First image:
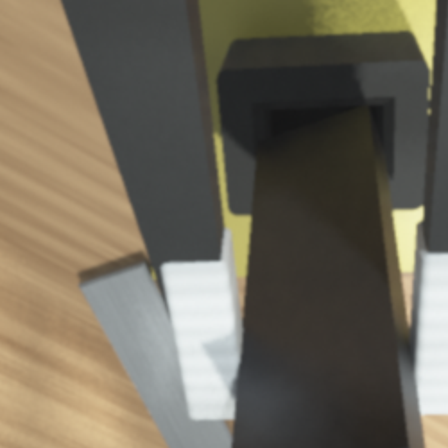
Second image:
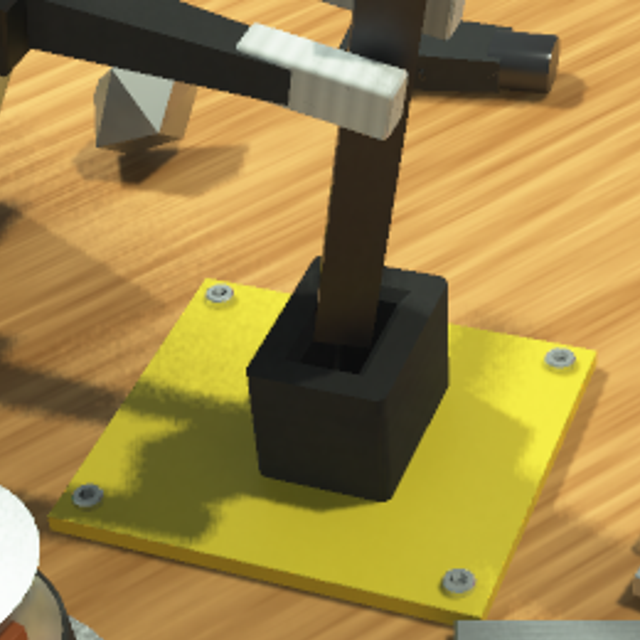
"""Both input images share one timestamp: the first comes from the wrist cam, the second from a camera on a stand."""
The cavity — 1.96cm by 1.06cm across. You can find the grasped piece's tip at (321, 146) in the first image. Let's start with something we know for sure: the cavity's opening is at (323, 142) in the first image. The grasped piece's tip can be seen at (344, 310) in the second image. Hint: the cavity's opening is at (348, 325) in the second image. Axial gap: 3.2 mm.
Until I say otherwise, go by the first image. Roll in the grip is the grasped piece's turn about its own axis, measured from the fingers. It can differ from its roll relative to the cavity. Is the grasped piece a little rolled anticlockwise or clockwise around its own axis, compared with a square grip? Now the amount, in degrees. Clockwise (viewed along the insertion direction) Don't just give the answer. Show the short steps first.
Across its tip, its midline runs from (273, 162) to (371, 129)
Square in the fingers, that would run from (269, 148) to (373, 144)
So it's rolled about 18° anticlockwise
So: Anticlockwise, 18 deg

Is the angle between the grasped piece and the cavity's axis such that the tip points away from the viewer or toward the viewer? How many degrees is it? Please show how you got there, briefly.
If it were straight, the grasped piece would be seen about 18° from end-on
It's seen about 28° from end-on
Its rear end leans 28 - 18 = 10° away from the viewer, so its tip points toward the viewer
So: Toward, 10 deg

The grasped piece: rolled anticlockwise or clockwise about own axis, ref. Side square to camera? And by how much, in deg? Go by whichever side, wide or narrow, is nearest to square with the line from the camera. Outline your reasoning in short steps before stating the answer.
Across its tip, its midline runs from (273, 162) to (371, 129)
Square to the camera, that would run from (269, 148) to (373, 144)
So it's rolled about 18° anticlockwise
So: Anticlockwise, 18 deg

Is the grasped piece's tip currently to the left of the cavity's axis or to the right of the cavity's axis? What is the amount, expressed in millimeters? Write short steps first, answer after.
Tip at (321, 146), cavity at (323, 142)
Gap along the axis ≈ 3.2 mm
Pushed straight in, it lands at (321, 140)
Its miss has a component of 2.5 px to the left
Scale that way ≈ 6.08 px/mm
Offset = 2.5 / 6.08 = 0.4 mm
So: Left, 0.4 mm

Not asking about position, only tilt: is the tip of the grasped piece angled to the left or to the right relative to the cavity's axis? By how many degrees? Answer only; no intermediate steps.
Left, 1 deg

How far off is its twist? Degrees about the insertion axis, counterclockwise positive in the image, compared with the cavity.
+18

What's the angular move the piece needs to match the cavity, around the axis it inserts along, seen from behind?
18 degrees clockwise

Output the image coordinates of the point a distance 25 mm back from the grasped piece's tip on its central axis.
(323, 234)

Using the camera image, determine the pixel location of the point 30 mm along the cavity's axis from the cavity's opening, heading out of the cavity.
(325, 213)

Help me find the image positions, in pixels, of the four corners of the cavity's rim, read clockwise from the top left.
(262, 112), (384, 107), (383, 171), (266, 175)

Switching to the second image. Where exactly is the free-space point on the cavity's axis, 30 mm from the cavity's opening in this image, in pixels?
(337, 168)

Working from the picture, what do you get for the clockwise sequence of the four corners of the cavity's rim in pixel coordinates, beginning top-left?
(339, 284), (397, 295), (357, 367), (297, 355)

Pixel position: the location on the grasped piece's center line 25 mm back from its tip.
(362, 186)

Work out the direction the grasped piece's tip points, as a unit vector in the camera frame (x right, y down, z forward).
[-0.10, 0.57, 0.81]

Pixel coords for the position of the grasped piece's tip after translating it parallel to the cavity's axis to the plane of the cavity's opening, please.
(345, 326)

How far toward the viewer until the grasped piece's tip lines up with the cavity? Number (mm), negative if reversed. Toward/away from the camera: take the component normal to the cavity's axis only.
-0.2

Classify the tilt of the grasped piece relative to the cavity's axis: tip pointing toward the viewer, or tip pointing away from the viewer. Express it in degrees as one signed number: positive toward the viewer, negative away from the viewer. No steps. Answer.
-4

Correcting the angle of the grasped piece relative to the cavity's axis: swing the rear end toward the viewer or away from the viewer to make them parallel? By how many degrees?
Away, 4 deg
